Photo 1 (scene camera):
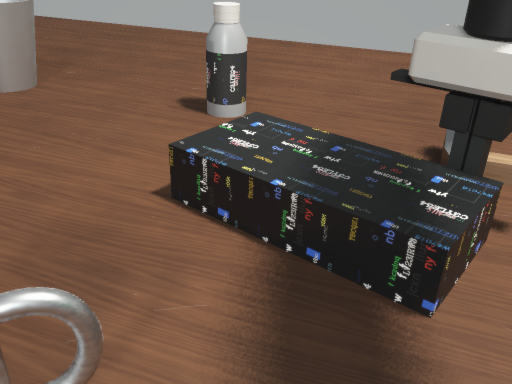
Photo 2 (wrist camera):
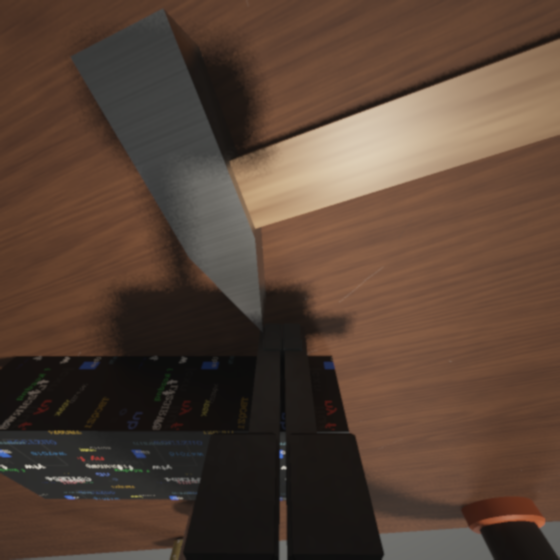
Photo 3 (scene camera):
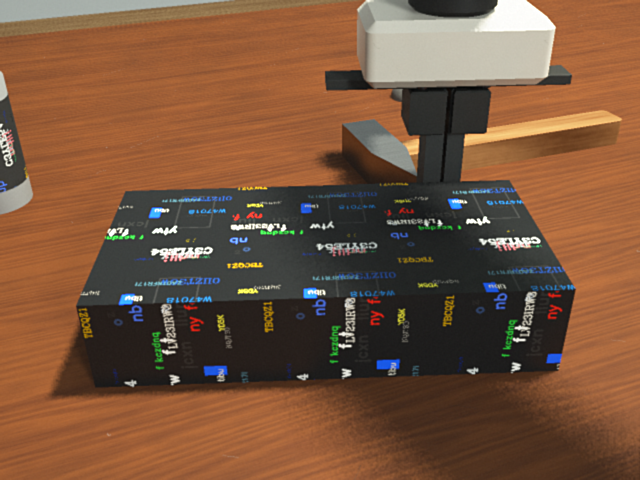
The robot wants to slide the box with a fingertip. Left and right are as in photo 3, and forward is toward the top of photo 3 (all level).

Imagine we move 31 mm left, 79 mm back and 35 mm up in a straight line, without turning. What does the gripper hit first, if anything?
The box
